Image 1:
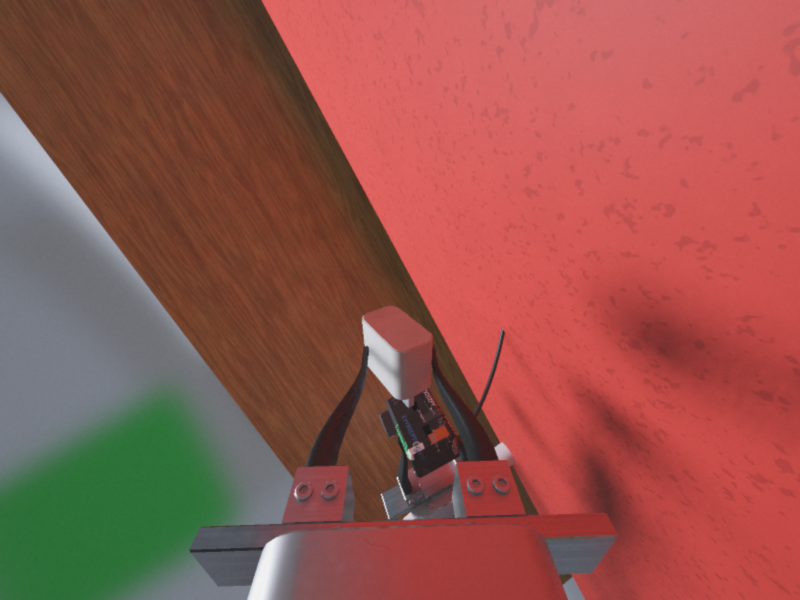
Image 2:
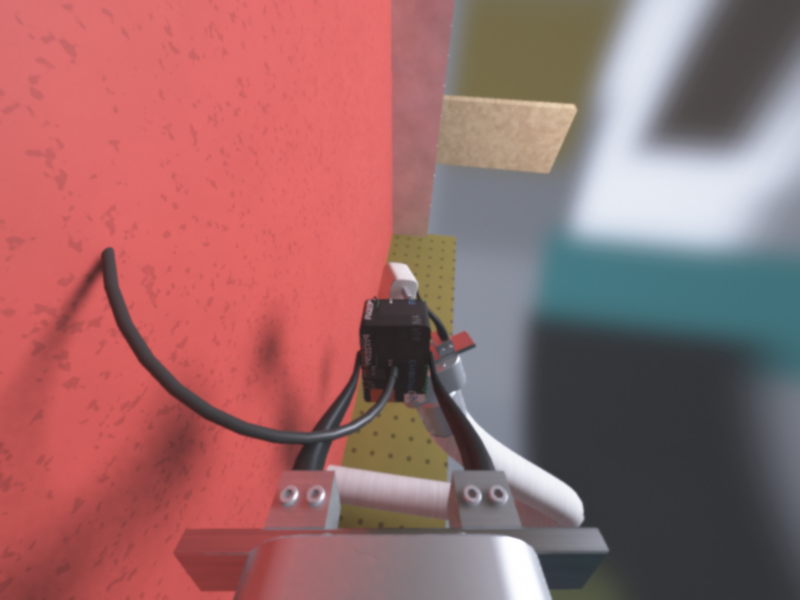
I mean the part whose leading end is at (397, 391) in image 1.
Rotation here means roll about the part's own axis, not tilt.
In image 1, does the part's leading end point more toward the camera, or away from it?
Away

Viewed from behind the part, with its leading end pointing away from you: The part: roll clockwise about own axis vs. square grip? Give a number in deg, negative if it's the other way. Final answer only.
-32

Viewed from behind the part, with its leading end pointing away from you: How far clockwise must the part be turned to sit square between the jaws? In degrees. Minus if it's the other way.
32

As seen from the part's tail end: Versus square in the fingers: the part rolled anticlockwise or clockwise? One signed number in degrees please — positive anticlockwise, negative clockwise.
32
